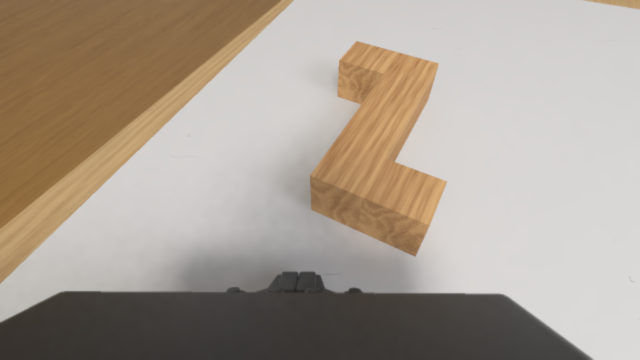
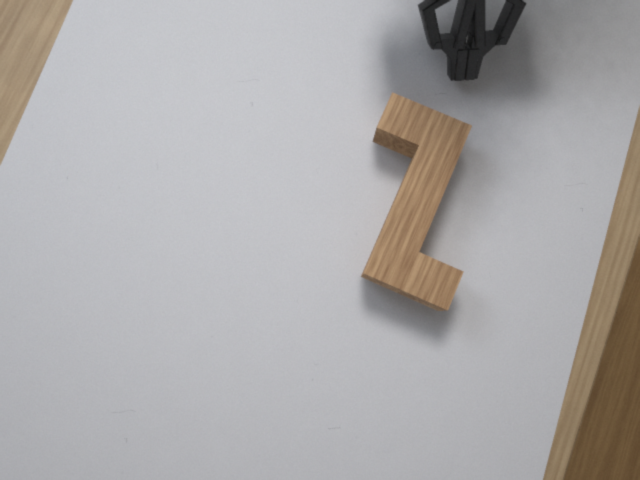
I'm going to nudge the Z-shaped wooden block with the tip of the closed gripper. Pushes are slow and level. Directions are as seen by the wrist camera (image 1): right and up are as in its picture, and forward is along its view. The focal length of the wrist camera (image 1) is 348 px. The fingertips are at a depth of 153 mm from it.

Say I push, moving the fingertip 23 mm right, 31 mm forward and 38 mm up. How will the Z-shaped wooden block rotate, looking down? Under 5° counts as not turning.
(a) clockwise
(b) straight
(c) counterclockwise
b

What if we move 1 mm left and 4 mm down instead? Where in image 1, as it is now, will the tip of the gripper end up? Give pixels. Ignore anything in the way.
(296, 295)
